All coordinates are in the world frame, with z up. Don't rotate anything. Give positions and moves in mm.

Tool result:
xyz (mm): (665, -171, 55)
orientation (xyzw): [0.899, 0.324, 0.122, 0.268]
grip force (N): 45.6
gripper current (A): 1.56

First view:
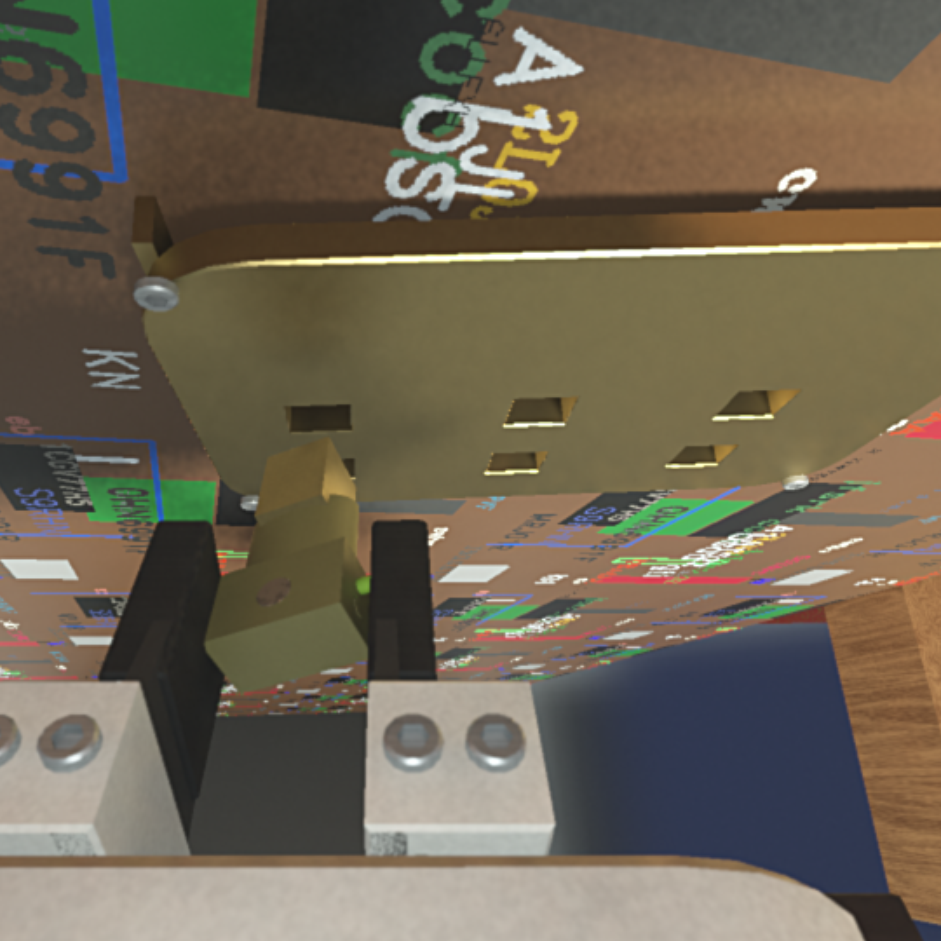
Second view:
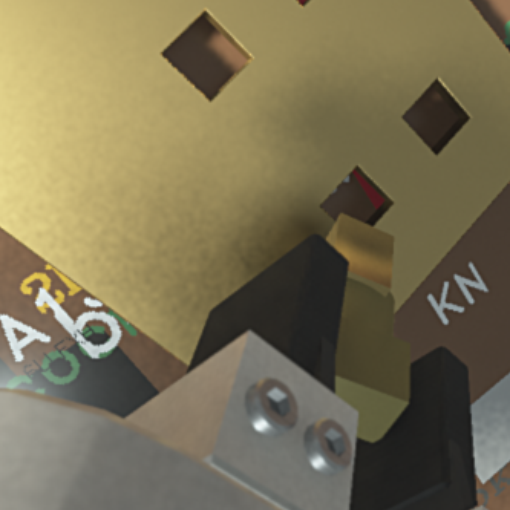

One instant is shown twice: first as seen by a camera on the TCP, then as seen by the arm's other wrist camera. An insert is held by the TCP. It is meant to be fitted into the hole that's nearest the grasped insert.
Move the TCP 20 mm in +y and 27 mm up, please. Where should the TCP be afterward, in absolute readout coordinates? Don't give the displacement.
(665, -151, 82)
